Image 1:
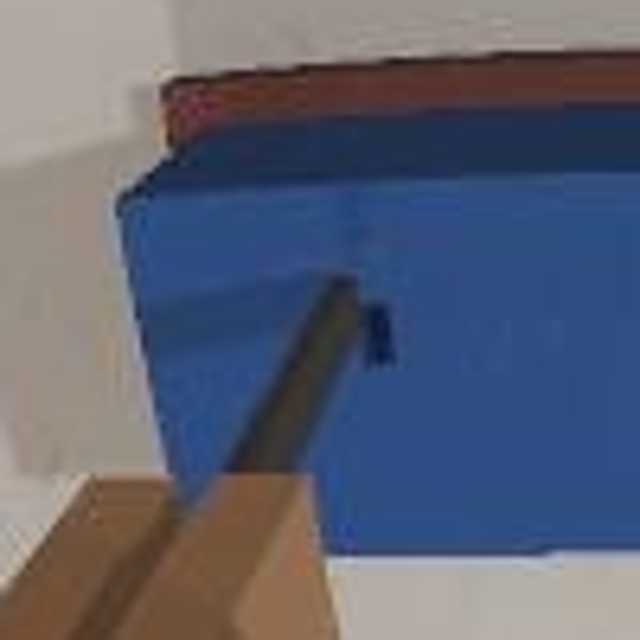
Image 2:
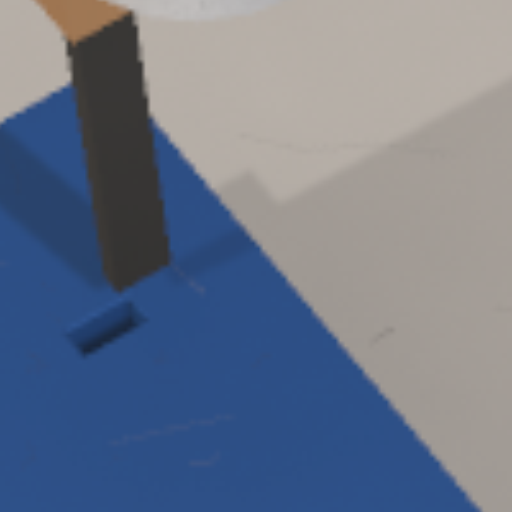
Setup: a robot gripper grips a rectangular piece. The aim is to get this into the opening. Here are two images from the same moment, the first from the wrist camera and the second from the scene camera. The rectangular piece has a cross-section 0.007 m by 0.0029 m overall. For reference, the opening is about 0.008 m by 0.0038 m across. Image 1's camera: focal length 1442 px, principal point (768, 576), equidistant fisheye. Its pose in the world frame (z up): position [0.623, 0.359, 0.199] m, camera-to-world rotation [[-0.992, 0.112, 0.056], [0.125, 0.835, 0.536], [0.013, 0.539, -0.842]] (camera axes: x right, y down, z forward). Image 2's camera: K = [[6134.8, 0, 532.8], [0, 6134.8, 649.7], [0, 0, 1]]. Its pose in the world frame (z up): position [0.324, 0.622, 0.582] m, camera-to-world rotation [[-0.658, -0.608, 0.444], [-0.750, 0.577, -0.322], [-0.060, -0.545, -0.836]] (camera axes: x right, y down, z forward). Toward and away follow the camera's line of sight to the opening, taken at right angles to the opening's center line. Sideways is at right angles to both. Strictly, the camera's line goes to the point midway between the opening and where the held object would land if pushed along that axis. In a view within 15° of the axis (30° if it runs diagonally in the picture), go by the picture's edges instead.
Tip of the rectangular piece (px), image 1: (347, 303)
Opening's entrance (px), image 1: (374, 334)
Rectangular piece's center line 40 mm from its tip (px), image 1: (264, 462)
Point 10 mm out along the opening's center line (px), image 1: (354, 369)
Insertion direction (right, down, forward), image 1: [-0.01, -0.54, 0.84]
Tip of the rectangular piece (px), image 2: (138, 269)
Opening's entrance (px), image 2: (106, 324)
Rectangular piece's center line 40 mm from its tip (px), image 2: (104, 52)
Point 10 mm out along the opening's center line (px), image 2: (95, 270)
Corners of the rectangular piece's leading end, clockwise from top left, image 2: (104, 276), (157, 245), (171, 263), (117, 293)
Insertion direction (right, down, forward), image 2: [0.06, 0.55, 0.84]
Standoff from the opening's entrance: 4 mm
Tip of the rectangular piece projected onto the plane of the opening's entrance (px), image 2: (141, 289)
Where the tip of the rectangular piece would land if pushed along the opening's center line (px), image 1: (354, 291)

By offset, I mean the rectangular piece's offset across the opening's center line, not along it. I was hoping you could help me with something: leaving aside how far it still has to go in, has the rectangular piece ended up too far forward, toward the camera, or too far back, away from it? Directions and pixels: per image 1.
forward

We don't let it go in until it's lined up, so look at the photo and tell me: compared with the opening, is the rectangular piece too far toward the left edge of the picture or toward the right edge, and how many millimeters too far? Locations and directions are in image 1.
Toward the left edge, 5 mm

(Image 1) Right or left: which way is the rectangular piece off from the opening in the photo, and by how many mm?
Left, 5 mm

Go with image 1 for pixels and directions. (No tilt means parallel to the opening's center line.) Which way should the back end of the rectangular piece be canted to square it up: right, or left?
It should be canted left.

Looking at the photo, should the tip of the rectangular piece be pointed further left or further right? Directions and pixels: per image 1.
It should be pointed further right.

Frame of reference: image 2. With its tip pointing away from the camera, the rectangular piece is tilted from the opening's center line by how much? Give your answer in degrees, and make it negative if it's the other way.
2

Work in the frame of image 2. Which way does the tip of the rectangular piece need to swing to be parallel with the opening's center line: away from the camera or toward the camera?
Toward

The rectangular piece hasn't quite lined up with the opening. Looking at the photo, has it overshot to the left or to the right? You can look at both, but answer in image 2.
It has overshot to the right.
